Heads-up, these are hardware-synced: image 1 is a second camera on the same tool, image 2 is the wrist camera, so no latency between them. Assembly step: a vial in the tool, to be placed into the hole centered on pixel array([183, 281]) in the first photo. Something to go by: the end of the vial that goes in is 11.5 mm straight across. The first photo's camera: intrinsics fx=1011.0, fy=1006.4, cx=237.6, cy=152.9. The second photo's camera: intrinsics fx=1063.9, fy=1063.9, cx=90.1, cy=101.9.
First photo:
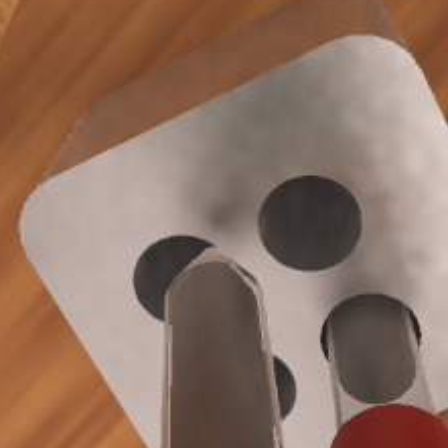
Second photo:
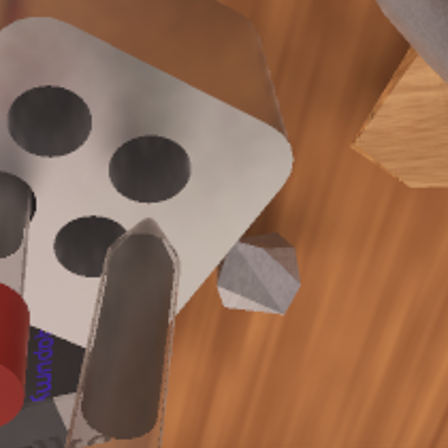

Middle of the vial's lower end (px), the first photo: (212, 257)
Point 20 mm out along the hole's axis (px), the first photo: (168, 360)
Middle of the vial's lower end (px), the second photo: (148, 225)
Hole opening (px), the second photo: (149, 170)
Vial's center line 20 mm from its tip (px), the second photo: (136, 305)
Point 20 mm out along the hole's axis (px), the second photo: (156, 250)
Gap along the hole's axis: 5.1 mm
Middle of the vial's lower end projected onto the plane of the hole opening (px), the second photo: (147, 206)
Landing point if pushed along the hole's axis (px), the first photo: (214, 240)
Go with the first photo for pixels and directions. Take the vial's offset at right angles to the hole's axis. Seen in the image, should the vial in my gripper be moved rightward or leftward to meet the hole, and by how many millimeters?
Leftward, 3.1 mm
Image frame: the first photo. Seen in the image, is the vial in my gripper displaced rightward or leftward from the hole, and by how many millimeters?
Rightward, 3.1 mm
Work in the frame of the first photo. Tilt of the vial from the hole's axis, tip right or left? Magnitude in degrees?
6° left
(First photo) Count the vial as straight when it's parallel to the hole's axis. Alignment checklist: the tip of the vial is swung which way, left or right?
left
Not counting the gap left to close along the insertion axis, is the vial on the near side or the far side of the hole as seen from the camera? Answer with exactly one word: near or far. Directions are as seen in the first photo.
near
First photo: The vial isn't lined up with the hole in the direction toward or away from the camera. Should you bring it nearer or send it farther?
Farther
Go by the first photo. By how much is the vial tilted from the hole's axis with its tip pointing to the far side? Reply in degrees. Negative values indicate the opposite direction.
-6
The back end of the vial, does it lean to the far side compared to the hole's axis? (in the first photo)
Yes
